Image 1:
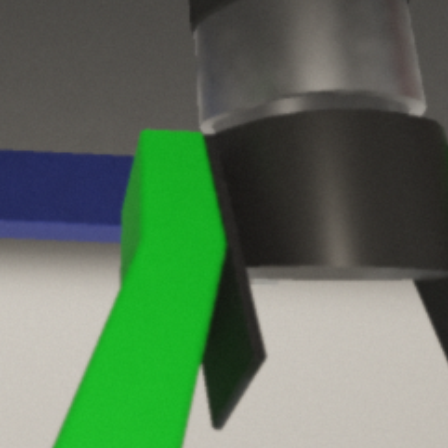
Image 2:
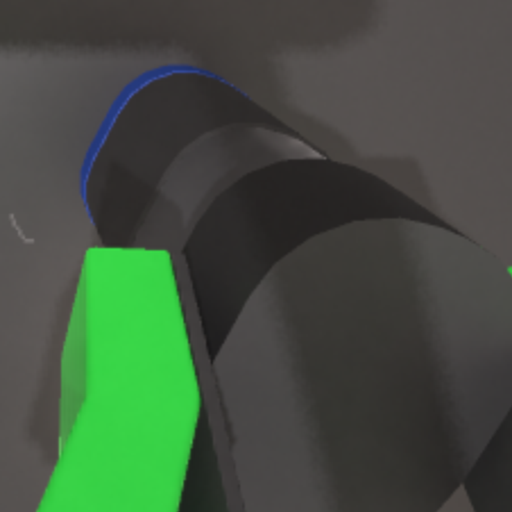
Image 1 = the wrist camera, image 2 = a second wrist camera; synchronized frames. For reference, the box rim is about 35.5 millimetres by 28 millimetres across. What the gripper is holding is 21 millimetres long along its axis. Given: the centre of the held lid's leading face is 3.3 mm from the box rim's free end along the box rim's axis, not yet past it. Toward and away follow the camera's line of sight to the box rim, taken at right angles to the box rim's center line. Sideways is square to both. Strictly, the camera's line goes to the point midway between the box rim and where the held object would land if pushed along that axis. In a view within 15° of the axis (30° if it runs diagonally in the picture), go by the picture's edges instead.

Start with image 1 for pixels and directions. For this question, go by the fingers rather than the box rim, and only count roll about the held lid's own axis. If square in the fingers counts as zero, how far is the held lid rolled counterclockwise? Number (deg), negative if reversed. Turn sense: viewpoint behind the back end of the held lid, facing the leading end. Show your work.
Across its leading end, its midline runs from [224, 128] to [381, 152]
Square in the fingers, that would run from [209, 136] to [404, 145]
So it's rolled about 20° clockwise
So: -20
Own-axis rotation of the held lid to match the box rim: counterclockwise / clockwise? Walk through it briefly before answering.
Across its leading end, its midline runs from [224, 128] to [381, 152]
Matched to the box rim, that would run from [227, 127] to [378, 152]
So it's rolled about 2° counterclockwise
So: Clockwise
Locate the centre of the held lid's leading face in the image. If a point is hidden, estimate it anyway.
[306, 140]
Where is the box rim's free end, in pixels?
[304, 120]
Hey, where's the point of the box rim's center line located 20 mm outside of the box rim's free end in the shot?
[319, 248]
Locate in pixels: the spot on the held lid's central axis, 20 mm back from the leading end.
[321, 271]
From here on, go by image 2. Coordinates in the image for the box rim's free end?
[277, 294]
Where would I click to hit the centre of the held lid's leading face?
[287, 305]
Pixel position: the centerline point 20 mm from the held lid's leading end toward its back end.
[356, 390]
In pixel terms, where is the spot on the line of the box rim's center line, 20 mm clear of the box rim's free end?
[342, 374]
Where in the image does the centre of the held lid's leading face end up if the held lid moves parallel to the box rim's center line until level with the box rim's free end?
[277, 293]
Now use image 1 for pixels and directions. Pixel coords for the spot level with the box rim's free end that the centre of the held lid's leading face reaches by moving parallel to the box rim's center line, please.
[304, 121]
